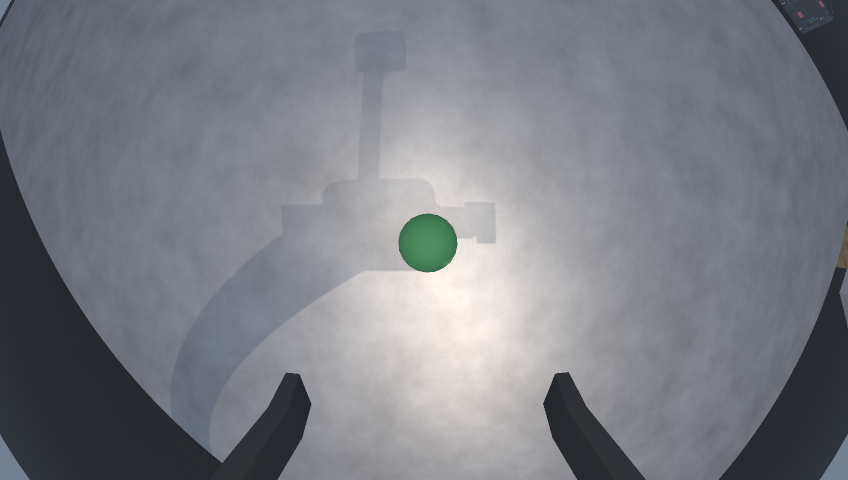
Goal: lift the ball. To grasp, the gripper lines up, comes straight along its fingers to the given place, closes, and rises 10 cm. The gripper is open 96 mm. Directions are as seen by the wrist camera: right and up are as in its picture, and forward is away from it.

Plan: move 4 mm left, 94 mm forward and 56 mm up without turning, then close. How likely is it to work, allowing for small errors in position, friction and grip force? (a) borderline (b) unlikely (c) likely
b

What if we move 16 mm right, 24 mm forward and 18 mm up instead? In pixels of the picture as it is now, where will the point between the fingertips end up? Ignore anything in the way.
(464, 334)

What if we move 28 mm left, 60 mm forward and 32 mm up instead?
(374, 291)

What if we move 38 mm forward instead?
(427, 362)

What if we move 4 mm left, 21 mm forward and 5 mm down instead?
(418, 384)
